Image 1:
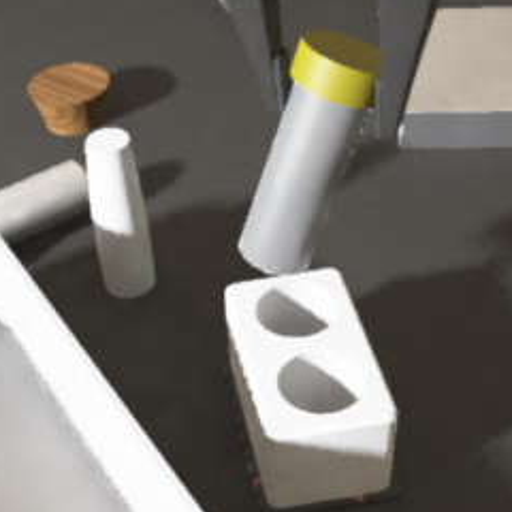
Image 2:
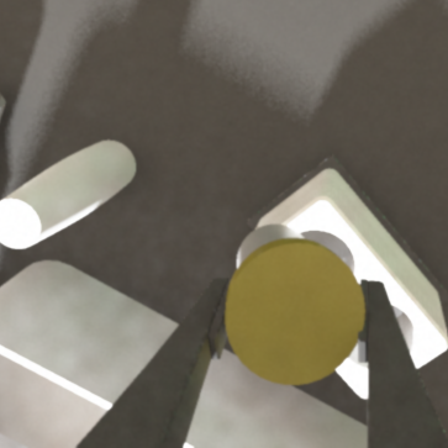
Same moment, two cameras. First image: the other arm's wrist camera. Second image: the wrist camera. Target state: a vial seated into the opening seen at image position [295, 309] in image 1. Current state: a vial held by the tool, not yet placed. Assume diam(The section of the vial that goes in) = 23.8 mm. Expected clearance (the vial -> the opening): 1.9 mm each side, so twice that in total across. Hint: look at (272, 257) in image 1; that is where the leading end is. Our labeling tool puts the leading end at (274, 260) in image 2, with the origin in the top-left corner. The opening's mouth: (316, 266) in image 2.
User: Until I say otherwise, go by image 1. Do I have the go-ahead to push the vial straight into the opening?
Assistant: No. Tilt the vial's rear end 19° to the left and 9° nearer to the camera, pivoting on its leading end. Shift the vial 7.7 mm to the right and 12.5 mm nearer to the camera. Then slide it straight in.
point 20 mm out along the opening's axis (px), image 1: (296, 262)
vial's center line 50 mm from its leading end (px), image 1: (324, 117)
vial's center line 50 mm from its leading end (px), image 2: (287, 292)
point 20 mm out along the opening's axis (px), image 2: (310, 295)
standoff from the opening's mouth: 12.1 mm
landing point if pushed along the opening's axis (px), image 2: (279, 245)
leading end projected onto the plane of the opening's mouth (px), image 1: (272, 285)
